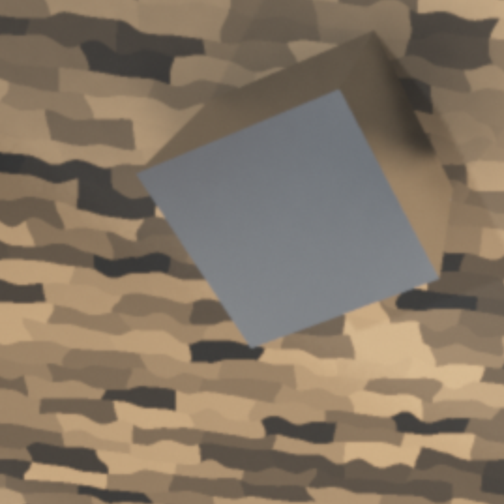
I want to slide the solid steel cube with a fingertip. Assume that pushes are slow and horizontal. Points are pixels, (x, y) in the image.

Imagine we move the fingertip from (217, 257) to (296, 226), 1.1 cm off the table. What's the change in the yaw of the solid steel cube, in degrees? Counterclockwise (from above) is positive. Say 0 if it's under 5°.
20
